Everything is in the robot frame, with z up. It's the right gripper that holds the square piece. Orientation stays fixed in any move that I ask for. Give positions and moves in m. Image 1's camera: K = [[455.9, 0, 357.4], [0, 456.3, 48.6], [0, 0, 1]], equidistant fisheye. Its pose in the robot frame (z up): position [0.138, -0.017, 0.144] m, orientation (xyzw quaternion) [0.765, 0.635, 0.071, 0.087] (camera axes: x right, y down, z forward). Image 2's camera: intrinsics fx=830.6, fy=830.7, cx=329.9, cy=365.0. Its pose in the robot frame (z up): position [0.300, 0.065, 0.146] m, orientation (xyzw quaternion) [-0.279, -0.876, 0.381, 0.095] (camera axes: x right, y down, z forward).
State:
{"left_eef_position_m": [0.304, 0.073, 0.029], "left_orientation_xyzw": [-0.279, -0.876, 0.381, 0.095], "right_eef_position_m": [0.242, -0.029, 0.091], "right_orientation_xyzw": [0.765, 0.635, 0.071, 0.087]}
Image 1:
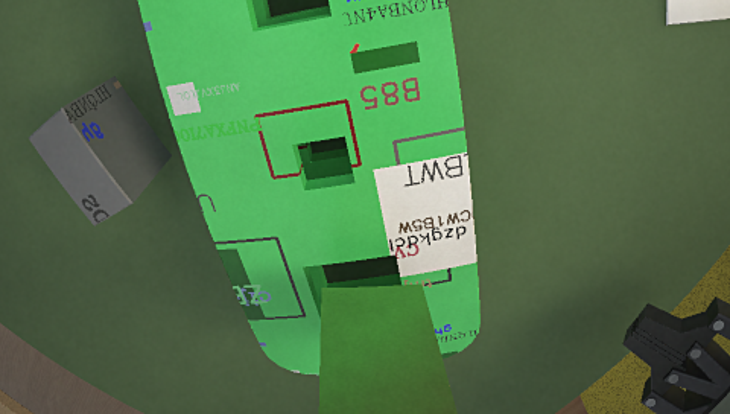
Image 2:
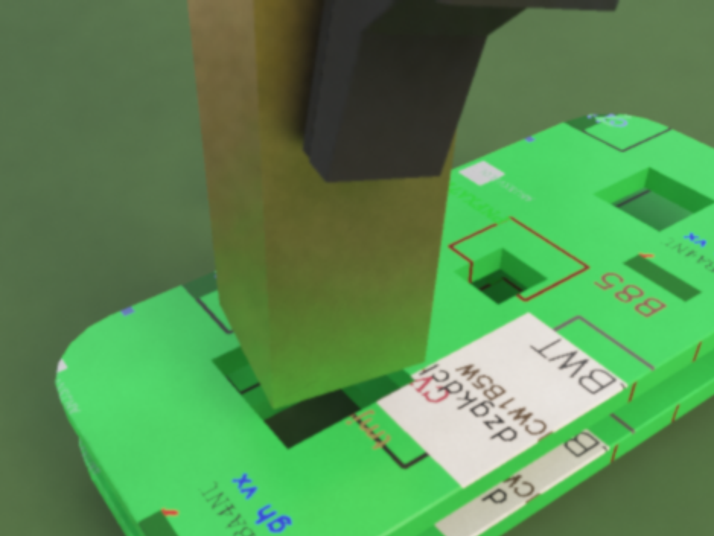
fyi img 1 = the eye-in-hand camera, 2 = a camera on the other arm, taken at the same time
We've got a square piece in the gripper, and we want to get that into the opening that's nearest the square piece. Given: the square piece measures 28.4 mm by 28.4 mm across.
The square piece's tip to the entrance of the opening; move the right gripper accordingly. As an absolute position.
[0.242, -0.033, 0.078]
